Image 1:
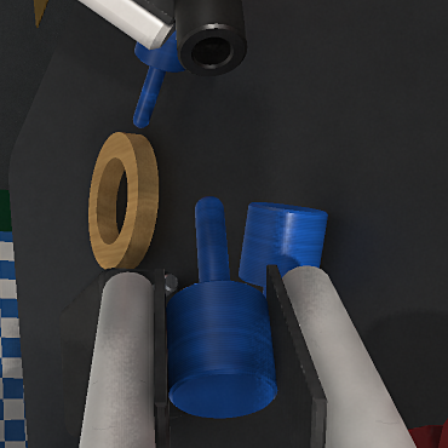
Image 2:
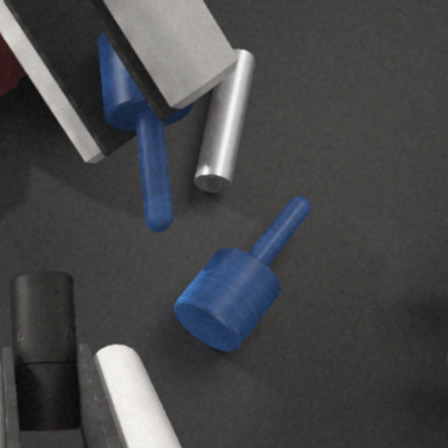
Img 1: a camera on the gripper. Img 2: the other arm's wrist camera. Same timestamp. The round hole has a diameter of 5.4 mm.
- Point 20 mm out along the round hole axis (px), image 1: (222, 160)
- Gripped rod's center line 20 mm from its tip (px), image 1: (216, 303)
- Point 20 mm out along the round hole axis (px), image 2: (35, 155)
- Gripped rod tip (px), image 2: (160, 231)
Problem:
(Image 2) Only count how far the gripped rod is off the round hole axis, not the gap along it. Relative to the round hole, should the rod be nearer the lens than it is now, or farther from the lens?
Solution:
Nearer
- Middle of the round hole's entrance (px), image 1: (212, 53)
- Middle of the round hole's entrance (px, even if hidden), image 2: (41, 277)
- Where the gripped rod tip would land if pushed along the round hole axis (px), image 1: (205, 156)
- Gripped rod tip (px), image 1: (208, 199)
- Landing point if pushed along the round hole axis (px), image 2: (163, 283)
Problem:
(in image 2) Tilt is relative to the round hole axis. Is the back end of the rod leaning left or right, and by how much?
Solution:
Left, 2°
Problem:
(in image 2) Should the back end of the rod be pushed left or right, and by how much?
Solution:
Right, 2°
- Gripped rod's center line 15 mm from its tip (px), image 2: (152, 145)
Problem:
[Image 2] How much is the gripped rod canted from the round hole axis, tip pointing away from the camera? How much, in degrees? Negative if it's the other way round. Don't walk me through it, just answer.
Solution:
2
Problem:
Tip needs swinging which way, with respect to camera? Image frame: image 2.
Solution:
Toward the camera.
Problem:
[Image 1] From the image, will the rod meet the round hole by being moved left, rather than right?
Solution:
No
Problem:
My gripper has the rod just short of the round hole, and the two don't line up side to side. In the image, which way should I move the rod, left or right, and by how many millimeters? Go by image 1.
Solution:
Right, 2.4 mm
